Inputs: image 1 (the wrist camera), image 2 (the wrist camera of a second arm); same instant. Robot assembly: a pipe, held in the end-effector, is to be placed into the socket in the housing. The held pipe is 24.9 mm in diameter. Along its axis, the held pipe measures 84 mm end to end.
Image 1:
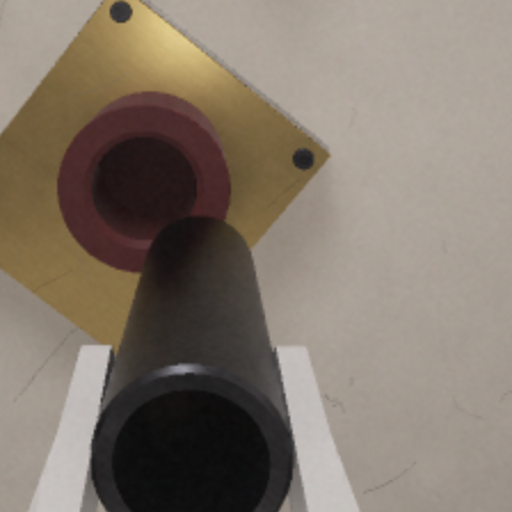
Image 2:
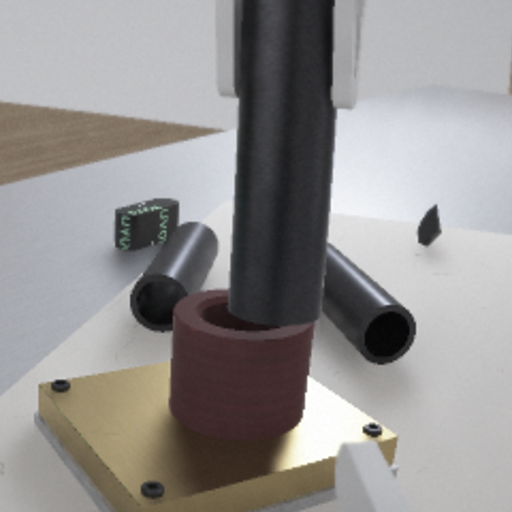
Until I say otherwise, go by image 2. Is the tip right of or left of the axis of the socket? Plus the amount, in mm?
Right, 8.2 mm
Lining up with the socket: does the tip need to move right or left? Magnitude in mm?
Left, 8.2 mm
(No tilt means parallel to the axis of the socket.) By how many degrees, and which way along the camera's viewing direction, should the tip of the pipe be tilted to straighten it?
3° away from the camera
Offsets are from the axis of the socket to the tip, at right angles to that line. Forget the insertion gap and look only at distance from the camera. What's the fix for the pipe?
Move it away from the camera.
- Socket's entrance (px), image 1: (143, 190)
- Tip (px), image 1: (199, 268)
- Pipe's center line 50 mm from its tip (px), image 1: (195, 354)
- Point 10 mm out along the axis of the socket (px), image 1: (140, 200)
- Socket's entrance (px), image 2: (244, 312)
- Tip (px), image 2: (274, 310)
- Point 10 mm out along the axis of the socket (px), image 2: (247, 279)
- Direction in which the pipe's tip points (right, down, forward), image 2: [-0.02, 0.97, 0.24]
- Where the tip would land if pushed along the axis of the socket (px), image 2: (271, 340)
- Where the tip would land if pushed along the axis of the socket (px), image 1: (198, 257)
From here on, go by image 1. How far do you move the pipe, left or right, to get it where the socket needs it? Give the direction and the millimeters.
14.6 mm left
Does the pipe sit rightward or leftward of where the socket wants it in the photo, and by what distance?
Rightward, 14.6 mm
